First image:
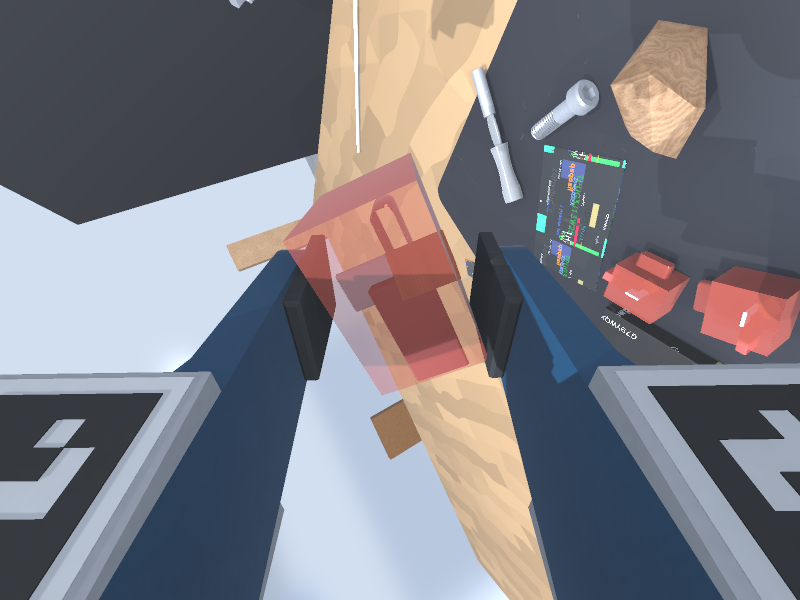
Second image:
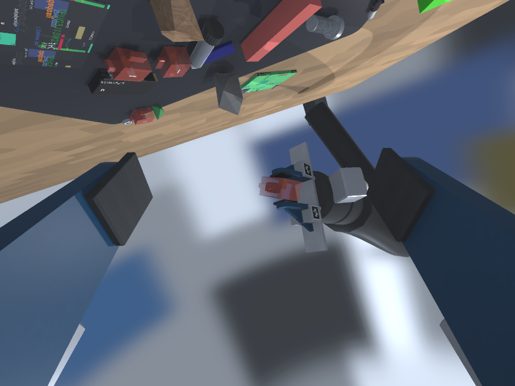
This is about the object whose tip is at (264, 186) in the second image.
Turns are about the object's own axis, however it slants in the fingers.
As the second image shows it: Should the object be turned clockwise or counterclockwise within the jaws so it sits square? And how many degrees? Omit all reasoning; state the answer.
Counterclockwise, 23°

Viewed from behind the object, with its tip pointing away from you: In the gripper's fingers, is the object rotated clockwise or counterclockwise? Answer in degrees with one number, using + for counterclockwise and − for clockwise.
+23

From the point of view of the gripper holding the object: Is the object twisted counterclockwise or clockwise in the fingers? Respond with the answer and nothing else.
Counterclockwise

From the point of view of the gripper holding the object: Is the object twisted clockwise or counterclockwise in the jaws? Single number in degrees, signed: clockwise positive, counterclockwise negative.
-23

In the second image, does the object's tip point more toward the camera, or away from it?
Toward

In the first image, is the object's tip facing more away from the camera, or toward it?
Away
